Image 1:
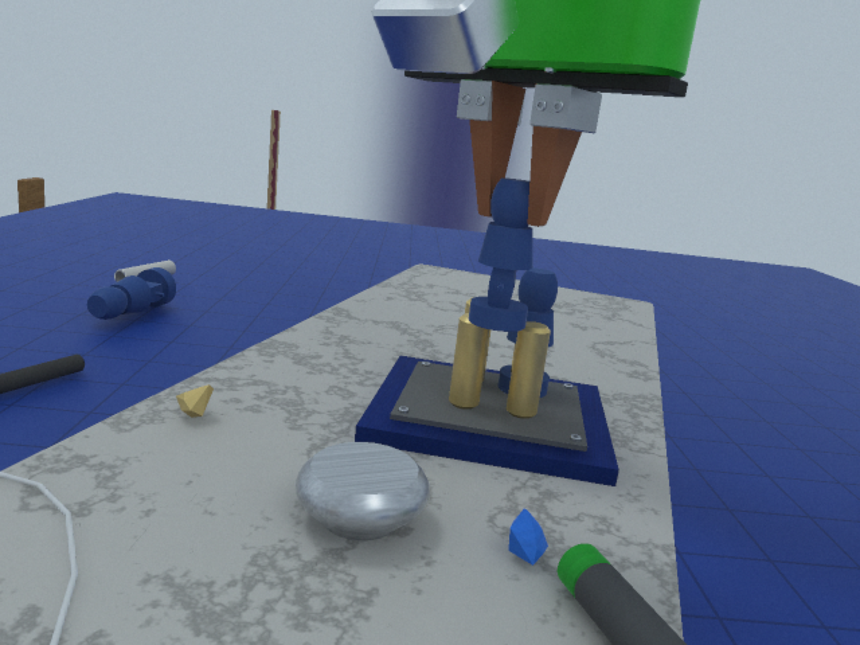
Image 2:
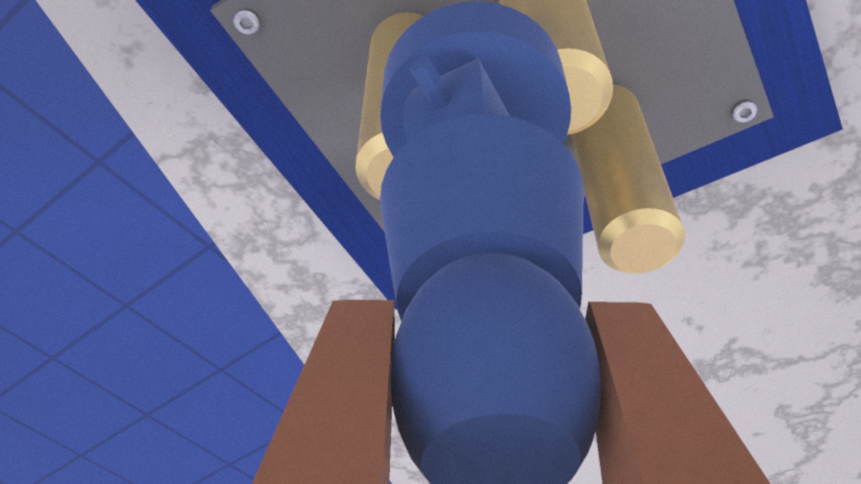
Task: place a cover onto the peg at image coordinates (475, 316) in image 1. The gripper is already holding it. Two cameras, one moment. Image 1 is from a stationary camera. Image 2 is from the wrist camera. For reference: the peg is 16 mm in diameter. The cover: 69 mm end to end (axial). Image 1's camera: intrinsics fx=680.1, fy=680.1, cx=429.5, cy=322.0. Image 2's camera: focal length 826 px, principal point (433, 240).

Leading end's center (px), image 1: (496, 323)
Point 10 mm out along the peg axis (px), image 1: (477, 297)
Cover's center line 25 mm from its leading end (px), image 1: (503, 273)
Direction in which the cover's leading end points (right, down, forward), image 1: [-0.11, 0.96, 0.27]
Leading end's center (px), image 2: (473, 85)
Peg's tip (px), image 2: (564, 100)
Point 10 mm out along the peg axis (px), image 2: (572, 135)
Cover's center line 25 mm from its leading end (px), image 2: (480, 180)
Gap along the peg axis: 0.7 mm
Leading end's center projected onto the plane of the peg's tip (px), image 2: (472, 83)
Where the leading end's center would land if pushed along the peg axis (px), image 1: (496, 324)
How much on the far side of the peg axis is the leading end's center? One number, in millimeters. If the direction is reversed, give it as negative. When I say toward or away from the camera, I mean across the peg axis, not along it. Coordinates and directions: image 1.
-10.2
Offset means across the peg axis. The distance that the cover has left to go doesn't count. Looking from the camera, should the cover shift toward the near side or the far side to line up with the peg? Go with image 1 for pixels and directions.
Far side
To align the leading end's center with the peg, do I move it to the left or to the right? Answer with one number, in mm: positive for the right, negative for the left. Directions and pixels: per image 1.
-10.9
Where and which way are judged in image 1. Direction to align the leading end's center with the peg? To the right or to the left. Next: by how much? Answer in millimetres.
10.9 mm left
